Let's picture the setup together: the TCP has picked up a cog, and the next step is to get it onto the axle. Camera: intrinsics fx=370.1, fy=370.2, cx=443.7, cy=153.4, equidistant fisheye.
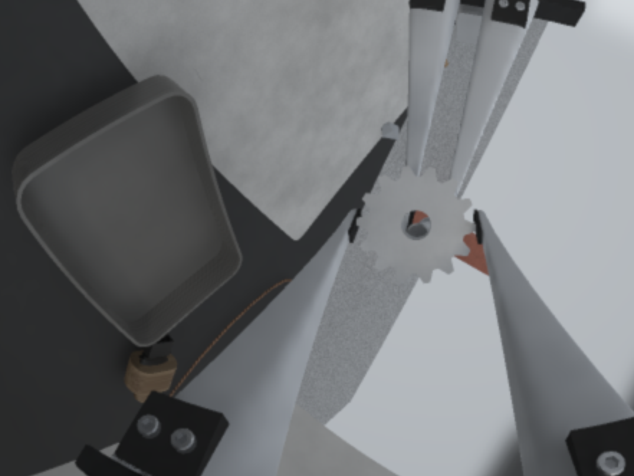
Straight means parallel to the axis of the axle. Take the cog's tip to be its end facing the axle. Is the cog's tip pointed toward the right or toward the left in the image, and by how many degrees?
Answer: Toward the left, 5.8°
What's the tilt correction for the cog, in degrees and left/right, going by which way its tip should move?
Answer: 5.8° right
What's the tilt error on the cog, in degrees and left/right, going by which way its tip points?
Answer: 5.8° left
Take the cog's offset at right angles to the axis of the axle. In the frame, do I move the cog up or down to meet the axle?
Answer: down
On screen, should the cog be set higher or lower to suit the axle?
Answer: lower
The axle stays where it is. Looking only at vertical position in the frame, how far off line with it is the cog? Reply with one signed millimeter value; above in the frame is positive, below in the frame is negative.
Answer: +5 mm
